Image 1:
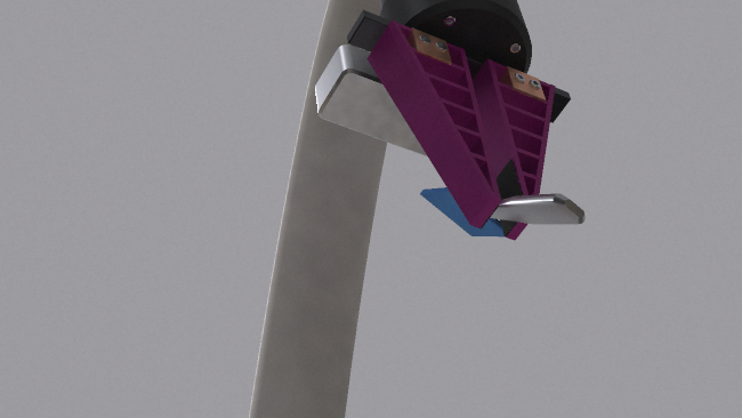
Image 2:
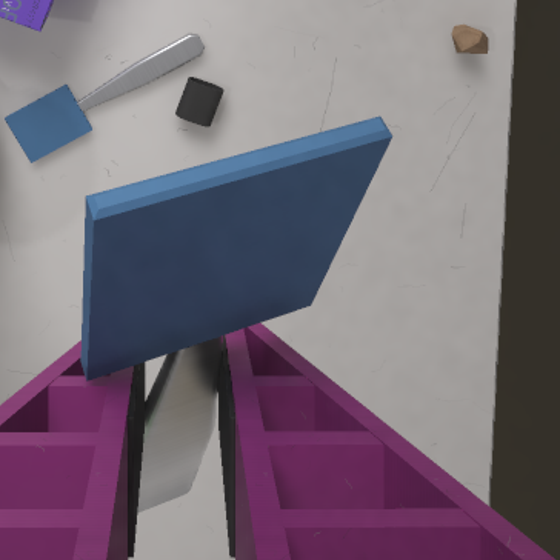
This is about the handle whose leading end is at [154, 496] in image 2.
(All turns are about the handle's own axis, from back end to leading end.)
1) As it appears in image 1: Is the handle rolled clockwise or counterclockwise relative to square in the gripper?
Clockwise
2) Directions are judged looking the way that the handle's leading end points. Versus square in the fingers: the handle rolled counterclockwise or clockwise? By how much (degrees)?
Counterclockwise, 20°
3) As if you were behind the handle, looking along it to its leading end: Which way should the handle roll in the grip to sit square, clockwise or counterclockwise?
Clockwise
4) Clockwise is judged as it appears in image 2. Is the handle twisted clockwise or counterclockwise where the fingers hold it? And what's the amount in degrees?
Counterclockwise, 20°
